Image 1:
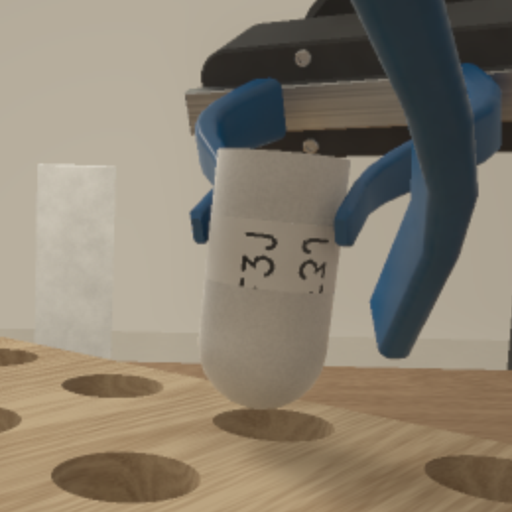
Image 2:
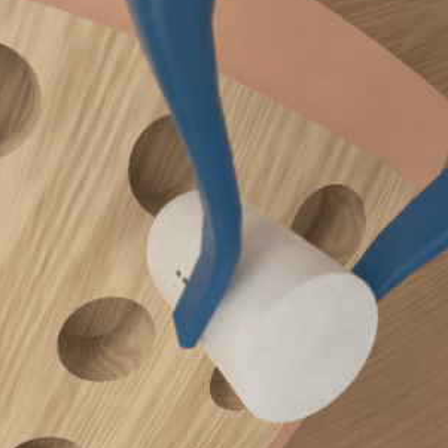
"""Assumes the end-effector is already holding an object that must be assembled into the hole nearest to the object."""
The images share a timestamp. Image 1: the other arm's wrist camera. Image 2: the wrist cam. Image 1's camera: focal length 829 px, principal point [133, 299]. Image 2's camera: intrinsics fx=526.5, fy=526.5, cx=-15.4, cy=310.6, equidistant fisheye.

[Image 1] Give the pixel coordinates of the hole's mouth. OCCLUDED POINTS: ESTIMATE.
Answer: [273, 423]
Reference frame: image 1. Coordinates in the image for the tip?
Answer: [254, 406]
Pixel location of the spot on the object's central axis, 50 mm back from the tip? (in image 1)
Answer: [280, 185]
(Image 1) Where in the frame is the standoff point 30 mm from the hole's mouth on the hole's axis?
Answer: [279, 302]
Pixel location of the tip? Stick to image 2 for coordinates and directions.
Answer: [183, 230]
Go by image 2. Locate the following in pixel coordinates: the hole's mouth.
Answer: [183, 168]
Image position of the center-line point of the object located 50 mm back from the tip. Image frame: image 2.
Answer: [293, 332]
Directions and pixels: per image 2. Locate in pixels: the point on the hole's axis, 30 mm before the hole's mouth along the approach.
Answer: [233, 207]
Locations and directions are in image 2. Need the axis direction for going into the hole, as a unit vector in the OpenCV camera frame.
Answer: [-0.01, -0.50, 0.87]
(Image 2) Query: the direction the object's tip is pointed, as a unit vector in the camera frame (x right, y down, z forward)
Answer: [-0.07, -0.47, 0.88]
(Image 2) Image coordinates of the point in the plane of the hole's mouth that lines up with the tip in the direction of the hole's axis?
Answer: [173, 220]
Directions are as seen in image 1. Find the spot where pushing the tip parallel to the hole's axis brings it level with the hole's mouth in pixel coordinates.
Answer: [253, 438]
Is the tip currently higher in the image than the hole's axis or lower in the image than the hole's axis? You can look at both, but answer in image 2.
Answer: lower
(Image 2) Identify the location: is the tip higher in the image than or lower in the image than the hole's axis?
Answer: lower
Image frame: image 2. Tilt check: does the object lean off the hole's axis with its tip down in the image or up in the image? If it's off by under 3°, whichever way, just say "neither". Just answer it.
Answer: neither
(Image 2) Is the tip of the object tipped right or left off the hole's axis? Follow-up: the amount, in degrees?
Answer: left, 3°
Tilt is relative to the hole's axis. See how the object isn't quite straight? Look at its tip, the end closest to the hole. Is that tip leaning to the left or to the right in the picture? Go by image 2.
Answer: Left
